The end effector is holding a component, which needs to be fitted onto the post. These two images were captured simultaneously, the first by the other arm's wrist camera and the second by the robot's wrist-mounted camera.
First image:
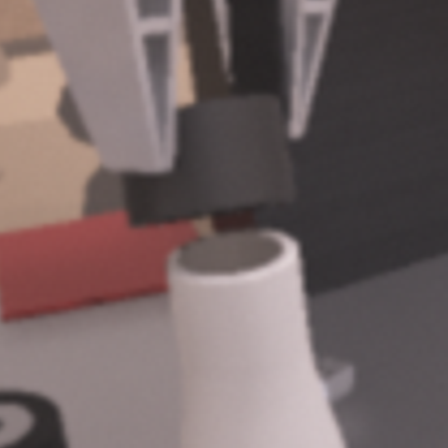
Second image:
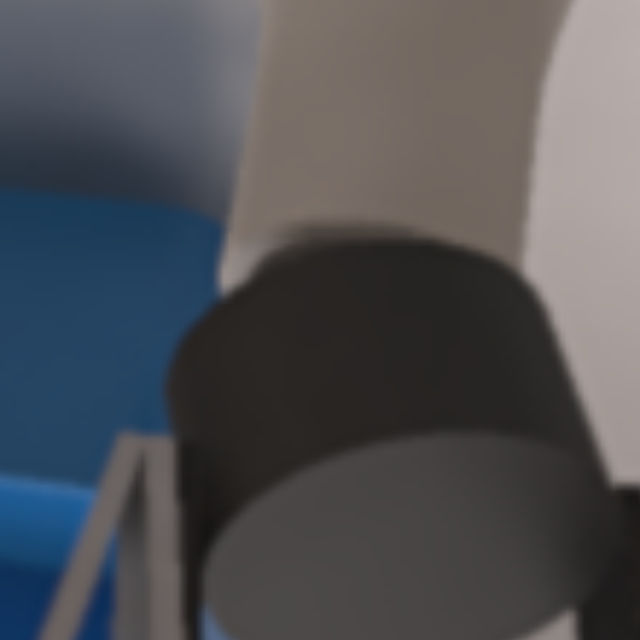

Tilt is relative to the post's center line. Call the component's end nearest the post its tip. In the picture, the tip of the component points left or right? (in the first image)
right
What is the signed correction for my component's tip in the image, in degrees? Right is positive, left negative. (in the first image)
-2°
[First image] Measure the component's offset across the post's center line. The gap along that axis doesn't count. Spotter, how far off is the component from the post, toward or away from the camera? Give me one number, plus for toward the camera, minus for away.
-0.9 mm
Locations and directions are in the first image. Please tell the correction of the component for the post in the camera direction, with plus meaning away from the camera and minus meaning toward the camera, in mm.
-0.9 mm
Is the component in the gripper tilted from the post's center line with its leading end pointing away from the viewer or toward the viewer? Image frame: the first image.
Toward
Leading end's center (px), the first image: (212, 215)
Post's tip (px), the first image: (231, 253)
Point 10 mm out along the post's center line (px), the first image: (221, 186)
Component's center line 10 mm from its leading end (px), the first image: (200, 143)
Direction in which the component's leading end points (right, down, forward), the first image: [0.18, 0.97, -0.18]
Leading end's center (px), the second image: (355, 366)
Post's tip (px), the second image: (366, 301)
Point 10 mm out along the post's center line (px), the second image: (345, 443)
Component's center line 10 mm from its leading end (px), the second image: (393, 499)
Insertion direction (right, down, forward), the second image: [0.25, -0.83, 0.49]
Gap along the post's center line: 5.7 mm
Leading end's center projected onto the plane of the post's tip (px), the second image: (367, 285)
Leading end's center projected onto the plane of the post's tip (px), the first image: (218, 253)
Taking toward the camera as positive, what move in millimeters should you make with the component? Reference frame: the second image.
-1.9 mm
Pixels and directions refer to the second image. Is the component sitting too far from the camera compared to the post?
No
